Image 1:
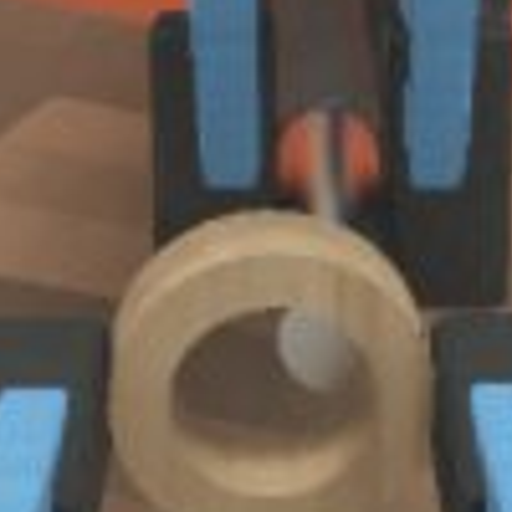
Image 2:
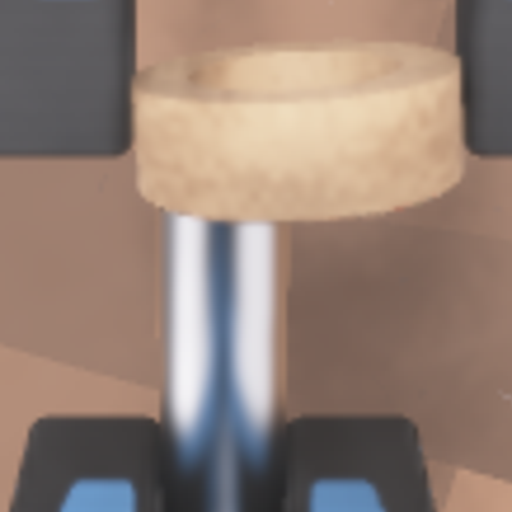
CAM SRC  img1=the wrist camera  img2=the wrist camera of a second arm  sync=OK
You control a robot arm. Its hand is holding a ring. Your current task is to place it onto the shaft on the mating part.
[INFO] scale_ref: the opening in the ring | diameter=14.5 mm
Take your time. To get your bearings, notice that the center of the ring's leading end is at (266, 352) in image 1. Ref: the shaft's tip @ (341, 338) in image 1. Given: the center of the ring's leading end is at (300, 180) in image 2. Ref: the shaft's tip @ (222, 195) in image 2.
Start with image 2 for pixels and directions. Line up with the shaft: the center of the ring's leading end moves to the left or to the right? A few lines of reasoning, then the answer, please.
Leading end at (300, 180), shaft at (222, 195)
Gap along the axis ≈ 0.8 mm
Pushed straight on, it lands at (300, 192)
Its miss has a component of 77.9 px to the right
Scale that way ≈ 14.4 px/mm
Offset = 77.9 / 14.4 = 5.4 mm
=> left
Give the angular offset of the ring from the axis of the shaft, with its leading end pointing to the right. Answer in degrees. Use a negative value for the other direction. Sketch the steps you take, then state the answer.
Leading end at (300, 180)
10 mm back along its center line: (292, 37)
If it were straight, that would be at (302, 37)
The difference has a component of 9.3 px to the left
At about 14.77 px/mm, that's 9.3 / 14.77 = 0.6 mm
Its back end leans asin(0.6 / 10) = 3° that way, so its leading end points to the right
=> 3
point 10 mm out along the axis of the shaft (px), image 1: (346, 403)
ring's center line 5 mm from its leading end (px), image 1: (270, 385)
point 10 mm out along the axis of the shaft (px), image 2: (222, 51)
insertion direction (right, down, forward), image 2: [0.00, 0.95, 0.30]
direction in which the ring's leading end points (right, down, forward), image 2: [0.06, 0.95, 0.30]
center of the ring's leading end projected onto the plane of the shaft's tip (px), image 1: (266, 347)
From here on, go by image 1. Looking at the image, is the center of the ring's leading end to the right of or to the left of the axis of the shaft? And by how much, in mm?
5.4 mm left
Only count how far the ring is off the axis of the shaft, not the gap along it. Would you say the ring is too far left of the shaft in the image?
Yes
